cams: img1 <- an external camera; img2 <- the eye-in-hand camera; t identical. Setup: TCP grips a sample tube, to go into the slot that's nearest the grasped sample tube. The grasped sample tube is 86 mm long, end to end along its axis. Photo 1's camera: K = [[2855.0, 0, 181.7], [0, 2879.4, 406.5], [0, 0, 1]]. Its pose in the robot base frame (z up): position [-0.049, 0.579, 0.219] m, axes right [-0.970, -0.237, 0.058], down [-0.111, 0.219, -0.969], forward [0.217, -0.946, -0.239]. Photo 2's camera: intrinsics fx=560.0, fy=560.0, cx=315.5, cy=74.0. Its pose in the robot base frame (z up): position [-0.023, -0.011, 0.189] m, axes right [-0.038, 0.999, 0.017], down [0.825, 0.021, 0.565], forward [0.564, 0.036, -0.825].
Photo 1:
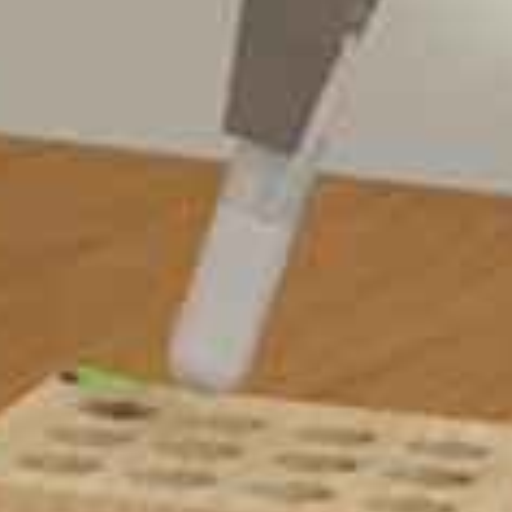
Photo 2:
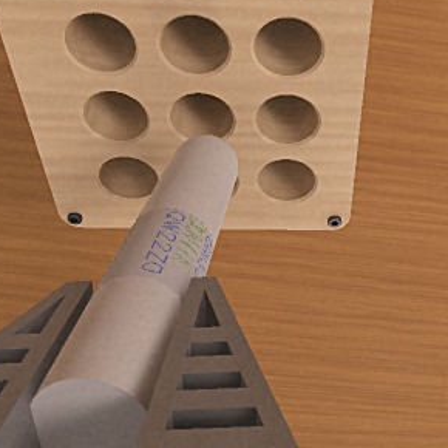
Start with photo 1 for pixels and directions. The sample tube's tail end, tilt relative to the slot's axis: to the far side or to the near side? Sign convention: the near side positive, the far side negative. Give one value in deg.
0

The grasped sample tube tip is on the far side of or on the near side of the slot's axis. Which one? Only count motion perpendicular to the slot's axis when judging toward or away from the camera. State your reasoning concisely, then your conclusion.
Photo 1: leading end at (196, 391), slot at (201, 447)
Photo 2: leading end at (211, 152), slot at (201, 120)
Let g be the gap along the axis, d the offset away from photo 1's camera, and s the offset to the right in photo 1
s ≈ -1.9 mm
In photo 1 it looks 12.3 mm out along the axis: 0.97 g + 0.25 d = 12.3
In photo 2 it looks 5.0 mm across the axis (right is positive): -0.89 d - 0.46 s = 5.0
Solving: g = 13.9 mm, d = -4.6 mm
Answer: near side

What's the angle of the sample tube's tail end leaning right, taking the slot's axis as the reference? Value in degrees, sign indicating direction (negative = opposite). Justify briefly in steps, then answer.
Leading end at (196, 391)
50 mm back along its center line: (268, 183)
If it were straight, that would be at (210, 172)
The difference has a component of 58.8 px right
At about 4.49 px/mm, that's 58.8 / 4.49 = 13.1 mm
Its tail end leans asin(13.1 / 50) = 15° that way, so its leading end points left
Answer: +15

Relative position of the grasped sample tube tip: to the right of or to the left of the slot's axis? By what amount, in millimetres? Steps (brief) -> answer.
Leading end at (196, 391), slot at (201, 447)
Gap along the axis ≈ 13.9 mm
Pushed straight in, it lands at (193, 451)
Its miss has a component of 8.2 px left
Scale that way ≈ 4.37 px/mm
Offset = 8.2 / 4.37 = 1.9 mm
Answer: 1.9 mm left
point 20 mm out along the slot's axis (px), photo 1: (206, 361)
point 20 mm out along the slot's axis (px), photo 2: (190, 165)
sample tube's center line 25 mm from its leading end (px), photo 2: (190, 199)
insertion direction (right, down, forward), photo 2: [-0.02, -0.56, 0.82]
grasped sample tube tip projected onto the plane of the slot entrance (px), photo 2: (217, 122)

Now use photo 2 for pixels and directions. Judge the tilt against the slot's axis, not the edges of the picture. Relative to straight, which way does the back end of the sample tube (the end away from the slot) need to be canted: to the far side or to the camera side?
Far side

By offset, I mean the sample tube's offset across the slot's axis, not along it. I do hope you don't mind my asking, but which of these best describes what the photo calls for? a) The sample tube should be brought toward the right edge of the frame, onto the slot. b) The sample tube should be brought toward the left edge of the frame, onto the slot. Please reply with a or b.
b

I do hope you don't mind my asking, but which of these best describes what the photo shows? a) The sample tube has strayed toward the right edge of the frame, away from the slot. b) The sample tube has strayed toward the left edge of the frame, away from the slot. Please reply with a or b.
a
